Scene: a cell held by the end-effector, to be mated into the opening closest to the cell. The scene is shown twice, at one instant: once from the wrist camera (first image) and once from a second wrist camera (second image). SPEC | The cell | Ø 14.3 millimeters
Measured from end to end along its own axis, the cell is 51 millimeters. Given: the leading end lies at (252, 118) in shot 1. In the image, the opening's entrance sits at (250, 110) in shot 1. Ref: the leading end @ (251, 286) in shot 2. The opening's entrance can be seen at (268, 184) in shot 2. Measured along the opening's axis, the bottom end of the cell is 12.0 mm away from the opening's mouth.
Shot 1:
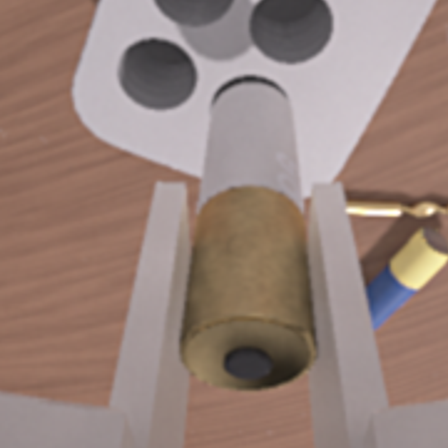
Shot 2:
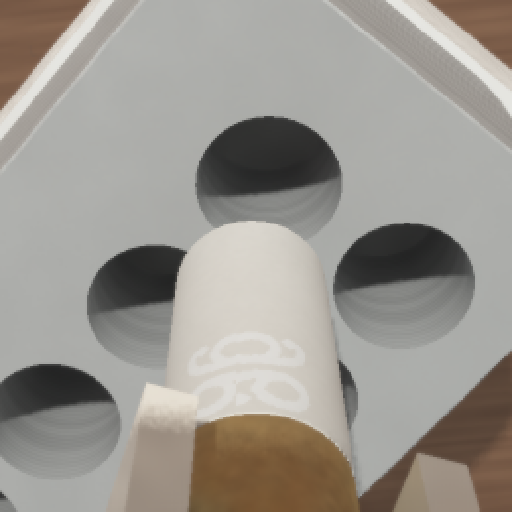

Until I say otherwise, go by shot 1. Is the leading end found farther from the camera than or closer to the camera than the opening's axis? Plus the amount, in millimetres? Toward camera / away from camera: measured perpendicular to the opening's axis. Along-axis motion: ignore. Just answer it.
Closer, 5 mm

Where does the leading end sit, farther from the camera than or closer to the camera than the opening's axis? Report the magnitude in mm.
Closer, 5 mm
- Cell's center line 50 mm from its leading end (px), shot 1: (247, 358)
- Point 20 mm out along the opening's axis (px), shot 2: (272, 282)
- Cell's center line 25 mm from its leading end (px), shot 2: (254, 464)
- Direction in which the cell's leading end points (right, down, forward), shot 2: [-0.01, -0.30, 0.95]
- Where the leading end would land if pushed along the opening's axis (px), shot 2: (251, 227)
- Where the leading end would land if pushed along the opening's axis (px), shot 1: (252, 86)

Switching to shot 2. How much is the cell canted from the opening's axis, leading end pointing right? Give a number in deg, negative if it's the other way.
0

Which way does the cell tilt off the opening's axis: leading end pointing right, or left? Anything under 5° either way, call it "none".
none
